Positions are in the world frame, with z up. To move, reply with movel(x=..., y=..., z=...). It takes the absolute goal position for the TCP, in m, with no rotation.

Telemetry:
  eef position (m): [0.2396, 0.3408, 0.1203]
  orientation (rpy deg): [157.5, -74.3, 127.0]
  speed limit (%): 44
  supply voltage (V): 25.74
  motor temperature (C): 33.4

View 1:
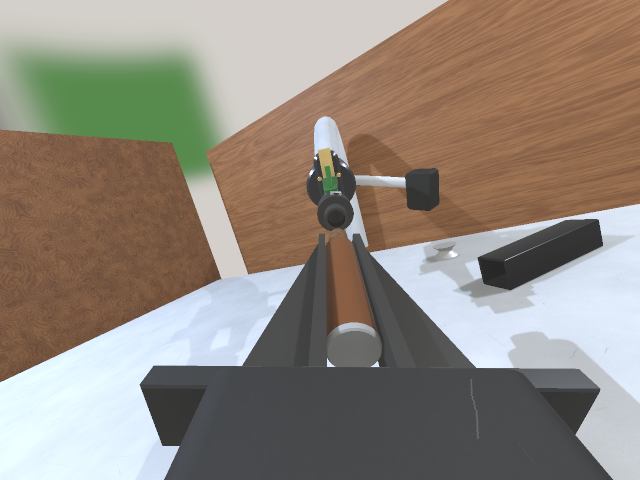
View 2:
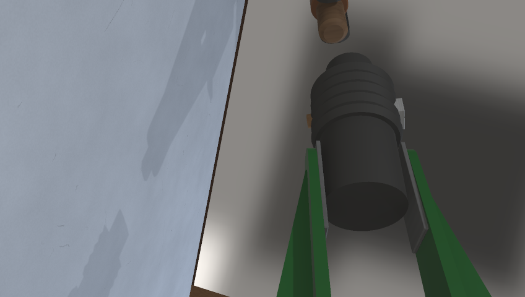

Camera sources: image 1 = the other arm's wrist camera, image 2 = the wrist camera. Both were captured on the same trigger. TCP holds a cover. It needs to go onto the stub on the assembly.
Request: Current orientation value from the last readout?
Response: [157.5, -74.3, 127.0]
